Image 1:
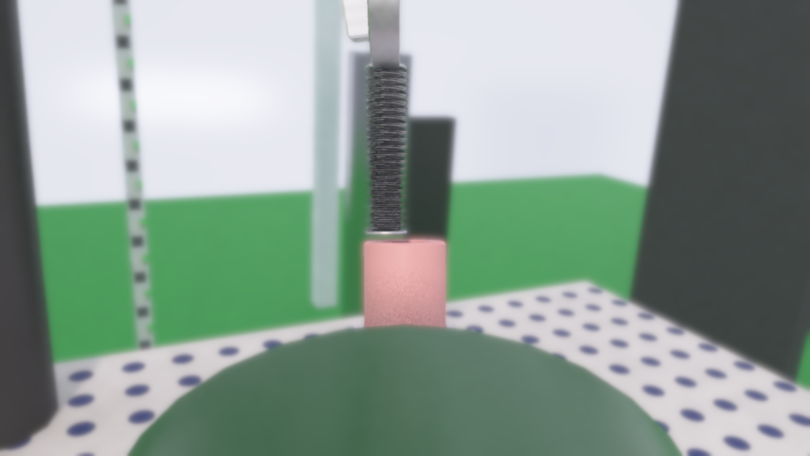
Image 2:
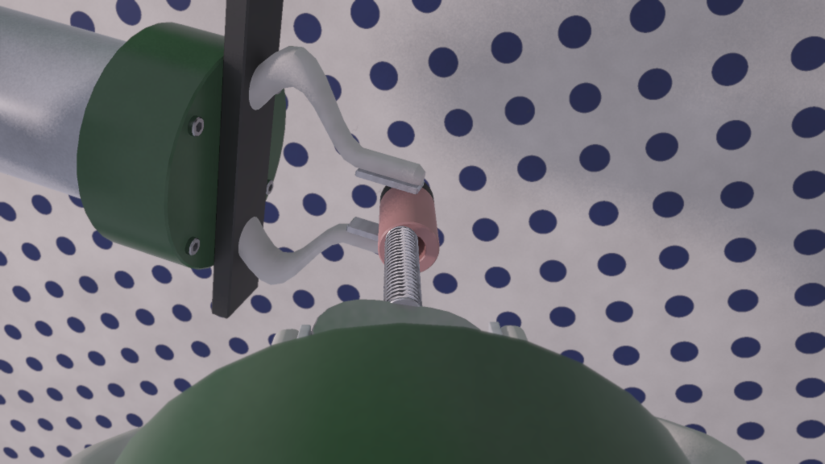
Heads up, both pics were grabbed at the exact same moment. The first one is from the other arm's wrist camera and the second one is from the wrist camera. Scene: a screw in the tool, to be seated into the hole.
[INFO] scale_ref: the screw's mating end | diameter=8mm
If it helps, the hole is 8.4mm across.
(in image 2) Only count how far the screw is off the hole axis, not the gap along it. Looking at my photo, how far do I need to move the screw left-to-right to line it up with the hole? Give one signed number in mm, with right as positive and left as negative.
+1.7 mm
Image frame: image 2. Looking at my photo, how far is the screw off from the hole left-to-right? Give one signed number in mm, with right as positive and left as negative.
-1.7 mm
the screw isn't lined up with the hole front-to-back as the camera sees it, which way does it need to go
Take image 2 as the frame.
back, away from the camera
